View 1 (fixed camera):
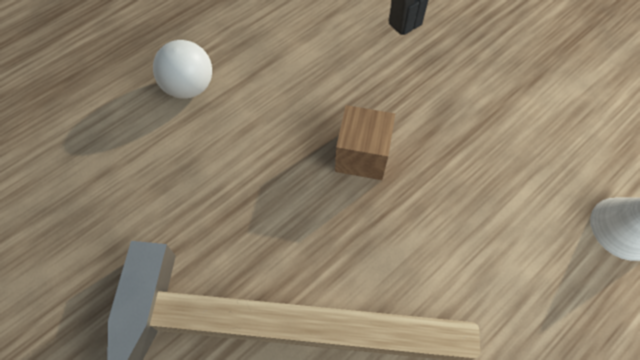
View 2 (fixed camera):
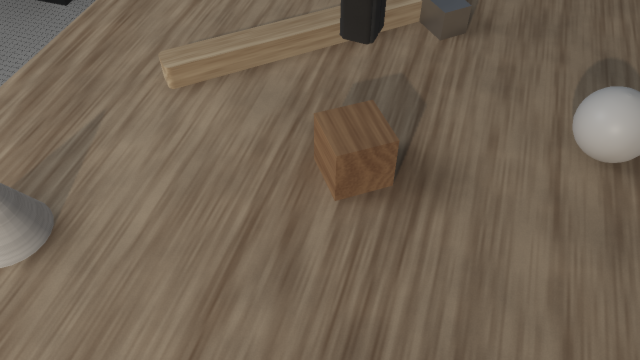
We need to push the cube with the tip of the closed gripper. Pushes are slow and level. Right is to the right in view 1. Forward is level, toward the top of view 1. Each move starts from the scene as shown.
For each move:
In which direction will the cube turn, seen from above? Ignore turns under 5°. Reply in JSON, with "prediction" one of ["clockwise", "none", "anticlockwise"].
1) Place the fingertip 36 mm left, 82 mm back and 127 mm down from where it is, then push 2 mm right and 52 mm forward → {"prediction": "clockwise"}
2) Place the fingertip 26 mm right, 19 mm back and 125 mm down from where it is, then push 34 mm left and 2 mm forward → {"prediction": "anticlockwise"}
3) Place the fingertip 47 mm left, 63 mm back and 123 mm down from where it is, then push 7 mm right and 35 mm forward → {"prediction": "clockwise"}
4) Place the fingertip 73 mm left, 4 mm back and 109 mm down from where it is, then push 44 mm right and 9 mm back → {"prediction": "clockwise"}
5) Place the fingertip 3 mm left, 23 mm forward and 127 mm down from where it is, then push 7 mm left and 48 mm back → {"prediction": "clockwise"}
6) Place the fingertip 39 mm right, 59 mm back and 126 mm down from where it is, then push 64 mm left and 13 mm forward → {"prediction": "clockwise"}
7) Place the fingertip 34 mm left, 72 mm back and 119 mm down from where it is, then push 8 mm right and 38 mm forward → {"prediction": "clockwise"}
